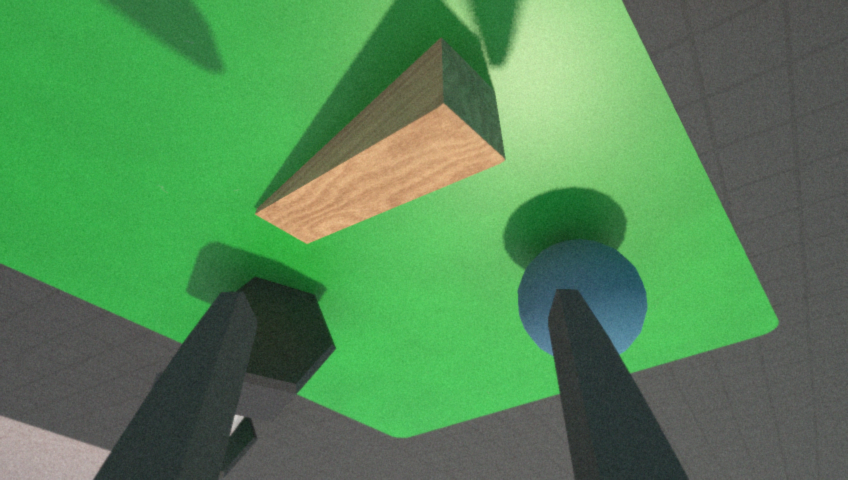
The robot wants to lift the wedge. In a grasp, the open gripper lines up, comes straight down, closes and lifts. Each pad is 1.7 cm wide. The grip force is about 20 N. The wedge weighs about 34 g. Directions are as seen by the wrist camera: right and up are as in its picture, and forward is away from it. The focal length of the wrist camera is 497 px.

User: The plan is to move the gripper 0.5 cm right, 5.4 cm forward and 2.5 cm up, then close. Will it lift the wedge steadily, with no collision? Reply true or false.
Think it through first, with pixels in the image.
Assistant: Open fingertips: (312, 222) and (528, 220)
Their height above the table: 1.7 cm
Way in: clear.
The fingers overlap it by 0.2 cm from their tips.
They meet a corner or a slope.
That's too steep for friction to hold.
Answer: false

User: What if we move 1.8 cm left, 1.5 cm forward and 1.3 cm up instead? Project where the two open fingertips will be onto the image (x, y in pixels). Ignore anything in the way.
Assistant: (207, 257) and (479, 254)

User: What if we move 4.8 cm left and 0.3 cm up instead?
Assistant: (76, 296) and (375, 294)

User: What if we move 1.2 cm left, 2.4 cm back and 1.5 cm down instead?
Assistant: (159, 385) and (526, 384)

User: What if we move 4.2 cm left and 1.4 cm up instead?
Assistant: (98, 254) and (398, 251)
